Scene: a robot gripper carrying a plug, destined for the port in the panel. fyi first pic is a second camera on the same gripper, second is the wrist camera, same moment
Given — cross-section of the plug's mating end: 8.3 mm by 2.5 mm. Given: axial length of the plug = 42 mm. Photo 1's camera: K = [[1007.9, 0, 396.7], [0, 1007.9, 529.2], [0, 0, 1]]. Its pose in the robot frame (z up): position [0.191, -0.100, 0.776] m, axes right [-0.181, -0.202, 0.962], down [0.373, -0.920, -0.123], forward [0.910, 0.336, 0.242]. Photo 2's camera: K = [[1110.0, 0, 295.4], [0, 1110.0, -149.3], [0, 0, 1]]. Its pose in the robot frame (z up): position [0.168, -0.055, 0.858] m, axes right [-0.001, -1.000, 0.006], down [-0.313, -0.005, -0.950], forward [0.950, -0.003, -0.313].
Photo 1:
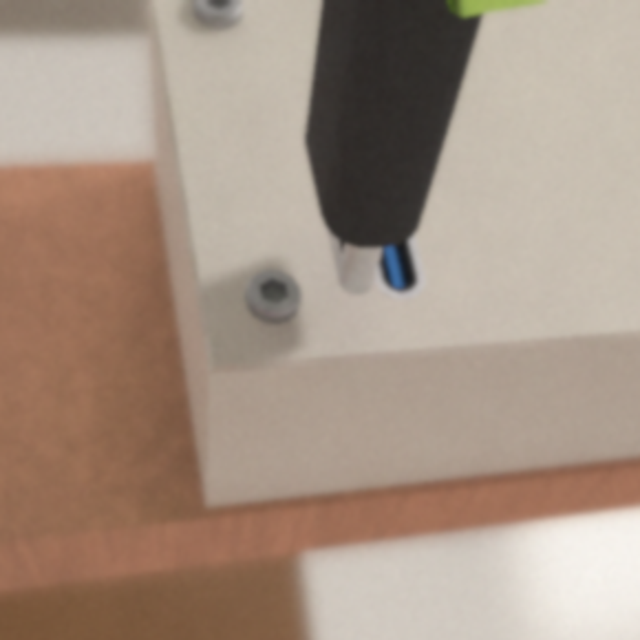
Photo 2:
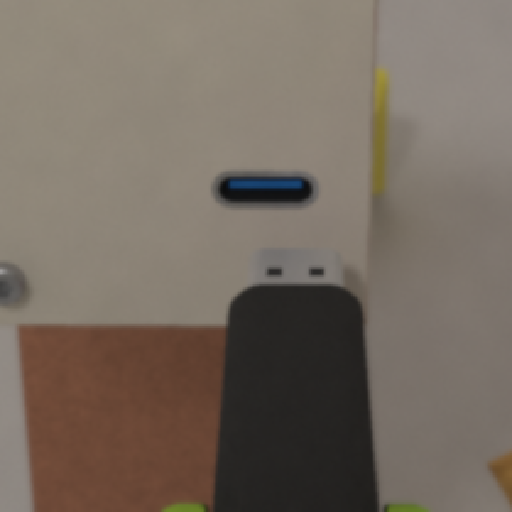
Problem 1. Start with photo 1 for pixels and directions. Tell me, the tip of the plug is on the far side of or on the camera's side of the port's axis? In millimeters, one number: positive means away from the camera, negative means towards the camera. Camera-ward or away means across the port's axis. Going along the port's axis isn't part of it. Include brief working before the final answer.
Photo 1: tip at (347, 249), port at (392, 246)
Photo 2: tip at (295, 258), port at (265, 189)
Let g be the gap along the axis, d the offset away from photo 1's camera, and s the offset to the right in photo 1
s ≈ -3.2 mm
In photo 1 it looks -1.1 mm out along the axis: 0.63 g + 0.78 d + 0.02 s = -1.1
In photo 2 it looks 5.8 mm out along the axis: 0.58 g - 0.29 d - 0.77 s = 5.8
Solving: g = 3.6 mm, d = -4.3 mm
=> -4.3
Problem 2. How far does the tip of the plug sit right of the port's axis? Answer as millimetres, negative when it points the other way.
-3.2
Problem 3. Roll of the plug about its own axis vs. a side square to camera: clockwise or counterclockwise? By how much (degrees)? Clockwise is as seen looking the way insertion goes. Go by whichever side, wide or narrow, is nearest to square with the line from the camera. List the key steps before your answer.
Across its tip, its midline runs from (330, 250) to (364, 248)
Square to the camera, that would run from (330, 245) to (364, 253)
So it's rolled about 21° counterclockwise
=> 21° counterclockwise
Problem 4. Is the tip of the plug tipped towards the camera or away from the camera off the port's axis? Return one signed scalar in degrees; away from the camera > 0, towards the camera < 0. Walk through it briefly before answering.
If it were straight, the plug would be seen about 38° from end-on
It's seen about 38° from end-on
Its back end leans 38 - 38 = 0°
=> 0
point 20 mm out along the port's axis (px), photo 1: (450, 37)
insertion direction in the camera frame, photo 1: [-0.18, 0.37, 0.91]
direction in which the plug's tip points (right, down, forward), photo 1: [-0.18, 0.37, 0.91]
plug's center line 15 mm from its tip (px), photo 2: (295, 389)
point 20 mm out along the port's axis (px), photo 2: (258, 352)
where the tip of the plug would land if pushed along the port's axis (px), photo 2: (295, 232)
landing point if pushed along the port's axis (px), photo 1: (341, 279)
